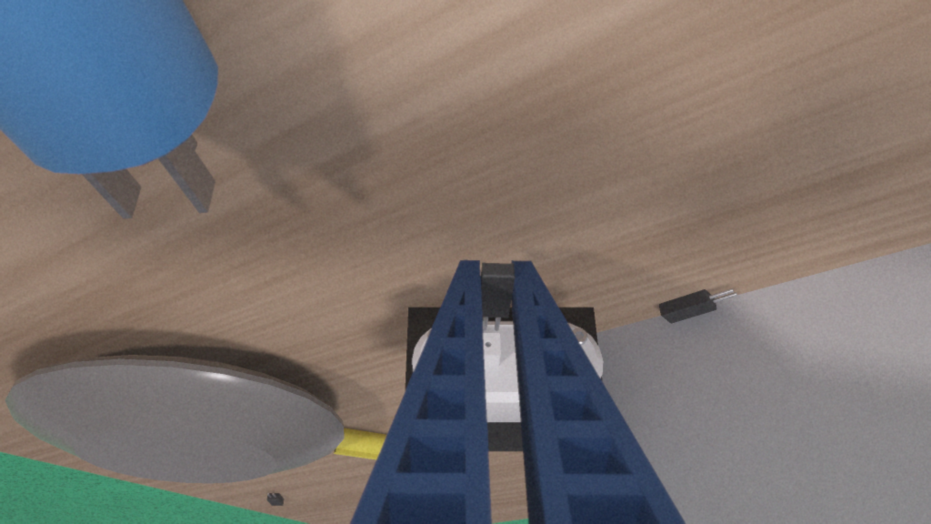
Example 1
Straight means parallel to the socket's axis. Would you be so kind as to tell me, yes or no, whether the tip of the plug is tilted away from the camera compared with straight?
No

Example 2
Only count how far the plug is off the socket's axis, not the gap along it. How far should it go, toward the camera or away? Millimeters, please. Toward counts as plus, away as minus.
-1 mm

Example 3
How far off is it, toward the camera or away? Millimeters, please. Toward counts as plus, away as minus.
+1 mm

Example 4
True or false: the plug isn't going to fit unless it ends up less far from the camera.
False

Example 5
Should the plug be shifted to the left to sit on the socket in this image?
Yes
